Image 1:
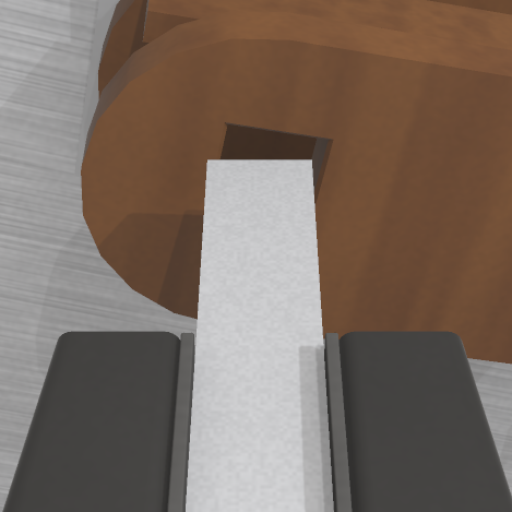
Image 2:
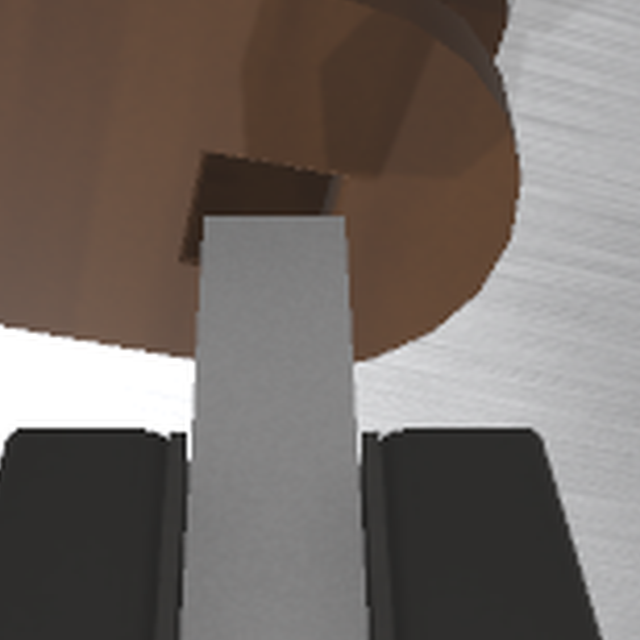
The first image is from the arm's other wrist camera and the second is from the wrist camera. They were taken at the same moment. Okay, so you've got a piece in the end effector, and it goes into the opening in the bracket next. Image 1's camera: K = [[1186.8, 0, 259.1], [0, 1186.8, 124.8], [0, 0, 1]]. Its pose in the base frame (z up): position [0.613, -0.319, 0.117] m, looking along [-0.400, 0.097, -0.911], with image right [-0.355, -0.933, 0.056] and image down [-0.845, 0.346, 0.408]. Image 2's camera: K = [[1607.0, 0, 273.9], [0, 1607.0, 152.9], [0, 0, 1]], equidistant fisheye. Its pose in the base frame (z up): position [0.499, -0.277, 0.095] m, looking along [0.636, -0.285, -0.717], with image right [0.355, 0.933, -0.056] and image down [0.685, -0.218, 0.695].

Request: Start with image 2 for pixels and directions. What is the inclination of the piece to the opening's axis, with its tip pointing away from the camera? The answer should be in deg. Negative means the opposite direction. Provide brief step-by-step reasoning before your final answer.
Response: Tip at (274, 269)
20 mm back along its center line: (274, 503)
If it were straight, that would be at (262, 514)
The difference has a component of 11.3 px closer to the camera
At about 12.22 px/mm, that's 11.3 / 12.22 = 0.9 mm
Its rear end leans asin(0.9 / 20) = 3° that way, so its tip points farther from the camera
=> +3
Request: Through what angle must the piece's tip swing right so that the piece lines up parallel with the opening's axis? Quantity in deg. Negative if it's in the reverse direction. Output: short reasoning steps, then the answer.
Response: Tip at (274, 269)
20 mm back along its center line: (274, 503)
If it were straight, that would be at (262, 514)
The difference has a component of 10.8 px right
At about 18.93 px/mm, that's 10.8 / 18.93 = 0.6 mm
Its rear end leans asin(0.6 / 20) = 2° that way, so its tip points left
=> +2
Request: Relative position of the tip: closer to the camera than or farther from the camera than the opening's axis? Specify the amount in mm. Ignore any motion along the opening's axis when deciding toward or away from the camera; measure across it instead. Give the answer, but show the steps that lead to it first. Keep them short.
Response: Image 2: tip at (274, 269), opening at (262, 220)
Image 1: tip at (259, 199), opening at (268, 176)
Let g be the gap along the axis, d the offset away from image 2's camera, and s the offset to the right in image 2
s ≈ 0.9 mm
In image 2 it looks 3.0 mm out along the axis: 0.63 g + 0.78 d - 0.01 s = 3.0
In image 1 it looks 1.9 mm out along the axis: 0.56 g - 0.82 d - 0.08 s = 1.9
Solving: g = 4.2 mm, d = 0.5 mm
=> Farther, 0.5 mm
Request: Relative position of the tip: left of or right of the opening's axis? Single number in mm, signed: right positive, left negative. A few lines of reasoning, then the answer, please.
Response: Tip at (274, 269), opening at (262, 220)
Gap along the axis ≈ 4.2 mm
Pushed straight in, it lands at (276, 226)
Its miss has a component of 13.9 px right
Scale that way ≈ 15.59 px/mm
Offset = 13.9 / 15.59 = 0.9 mm
=> +0.9
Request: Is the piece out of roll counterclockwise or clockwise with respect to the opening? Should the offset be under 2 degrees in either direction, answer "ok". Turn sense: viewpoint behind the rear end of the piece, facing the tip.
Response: Counterclockwise
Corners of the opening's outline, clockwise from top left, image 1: (227, 126), (328, 142), (306, 223), (209, 209)
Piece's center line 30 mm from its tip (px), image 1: (259, 493)
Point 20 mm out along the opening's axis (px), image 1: (278, 330)
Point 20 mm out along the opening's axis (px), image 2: (249, 450)
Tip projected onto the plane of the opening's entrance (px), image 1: (258, 172)
